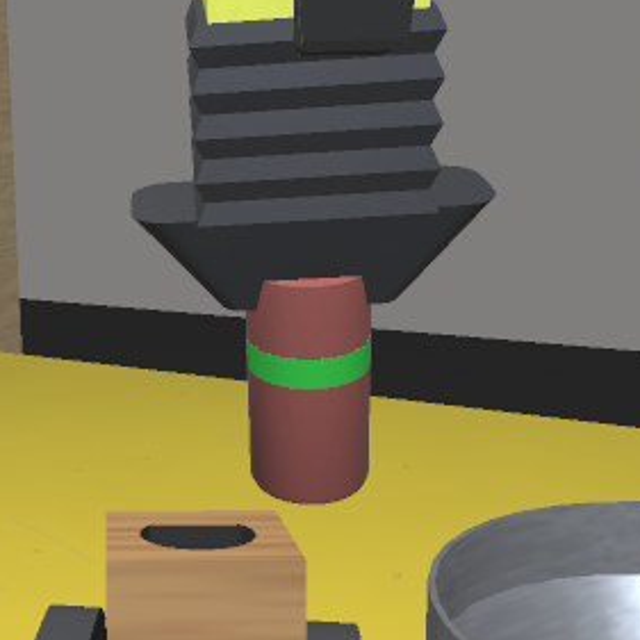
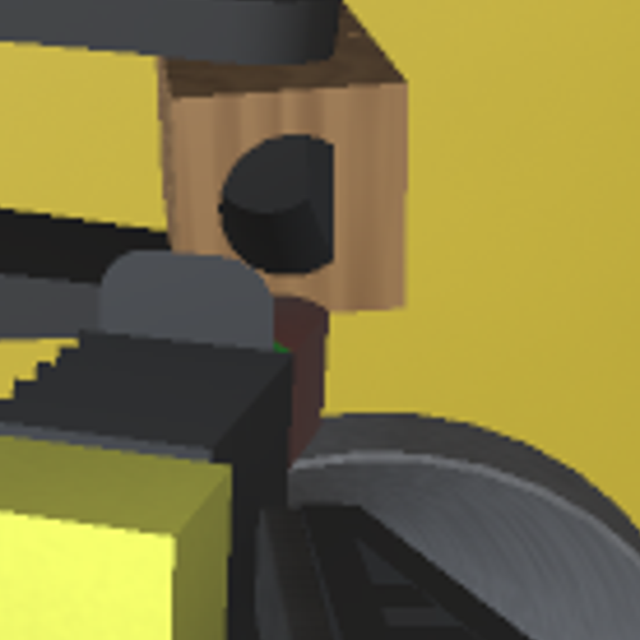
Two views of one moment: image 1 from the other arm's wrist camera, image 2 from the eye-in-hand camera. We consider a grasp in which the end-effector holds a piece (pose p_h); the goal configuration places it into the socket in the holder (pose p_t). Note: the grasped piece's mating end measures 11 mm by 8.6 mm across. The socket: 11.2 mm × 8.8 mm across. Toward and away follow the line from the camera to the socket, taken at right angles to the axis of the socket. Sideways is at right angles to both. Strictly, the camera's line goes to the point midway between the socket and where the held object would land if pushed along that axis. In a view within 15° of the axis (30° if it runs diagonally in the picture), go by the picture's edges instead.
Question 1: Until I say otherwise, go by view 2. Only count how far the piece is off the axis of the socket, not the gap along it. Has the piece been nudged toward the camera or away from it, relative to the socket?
Away from it
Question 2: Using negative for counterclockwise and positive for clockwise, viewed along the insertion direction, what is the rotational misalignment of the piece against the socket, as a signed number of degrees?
+4°
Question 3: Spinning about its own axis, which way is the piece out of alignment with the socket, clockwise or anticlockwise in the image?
It's out clockwise.
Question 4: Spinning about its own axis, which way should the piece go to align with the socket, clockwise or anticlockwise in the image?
It should go anticlockwise.
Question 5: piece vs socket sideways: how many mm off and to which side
4.0 mm, left
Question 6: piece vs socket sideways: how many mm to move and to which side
4.0 mm, right
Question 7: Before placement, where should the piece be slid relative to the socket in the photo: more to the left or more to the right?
It should be slid more to the right.
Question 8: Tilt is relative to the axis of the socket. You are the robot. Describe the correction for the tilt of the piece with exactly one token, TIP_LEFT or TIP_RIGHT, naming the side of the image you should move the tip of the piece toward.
TIP_LEFT
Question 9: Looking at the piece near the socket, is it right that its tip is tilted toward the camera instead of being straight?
No
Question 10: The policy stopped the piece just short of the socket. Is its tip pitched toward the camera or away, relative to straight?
Its tip is pitched away from the camera.
